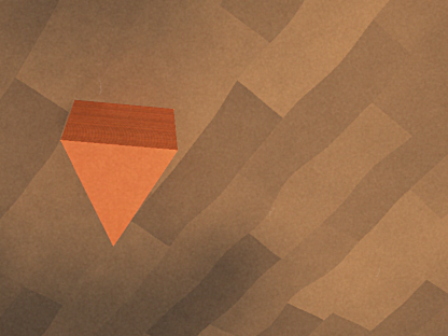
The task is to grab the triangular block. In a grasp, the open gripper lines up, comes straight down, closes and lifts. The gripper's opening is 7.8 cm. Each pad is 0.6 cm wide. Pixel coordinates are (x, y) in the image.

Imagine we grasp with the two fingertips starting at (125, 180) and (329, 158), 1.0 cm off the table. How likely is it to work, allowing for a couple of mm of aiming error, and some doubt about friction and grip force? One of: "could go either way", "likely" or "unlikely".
unlikely
